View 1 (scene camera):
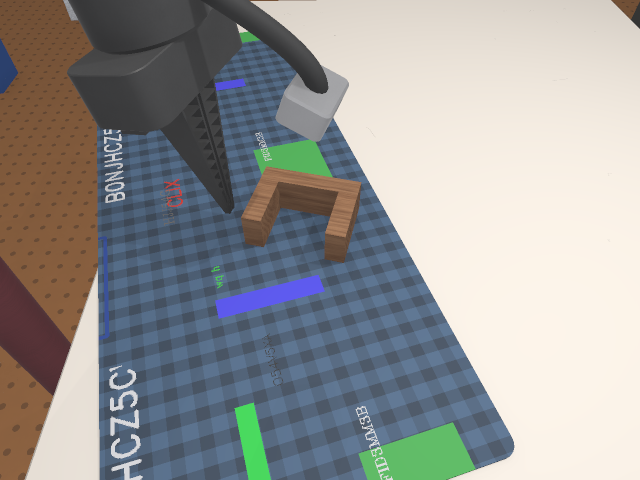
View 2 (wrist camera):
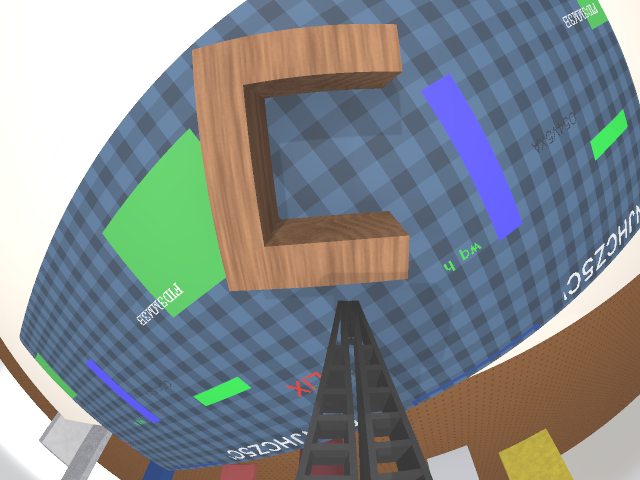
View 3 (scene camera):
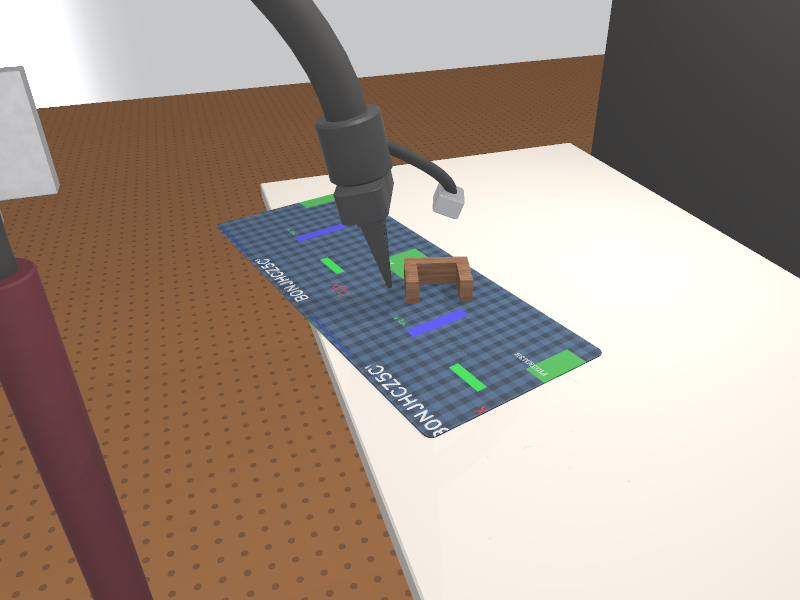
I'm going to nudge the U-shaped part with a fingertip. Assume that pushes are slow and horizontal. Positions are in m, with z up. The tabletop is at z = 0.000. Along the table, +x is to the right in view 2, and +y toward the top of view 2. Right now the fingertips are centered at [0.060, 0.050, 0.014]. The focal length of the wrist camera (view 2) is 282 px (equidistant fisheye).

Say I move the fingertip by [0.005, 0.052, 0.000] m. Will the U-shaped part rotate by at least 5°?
Yes.

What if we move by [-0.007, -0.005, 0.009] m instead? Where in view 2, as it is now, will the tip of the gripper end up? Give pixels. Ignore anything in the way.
[331, 327]

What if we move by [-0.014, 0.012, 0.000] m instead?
[314, 278]

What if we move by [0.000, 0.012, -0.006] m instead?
[348, 272]

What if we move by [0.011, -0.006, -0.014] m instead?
[368, 298]
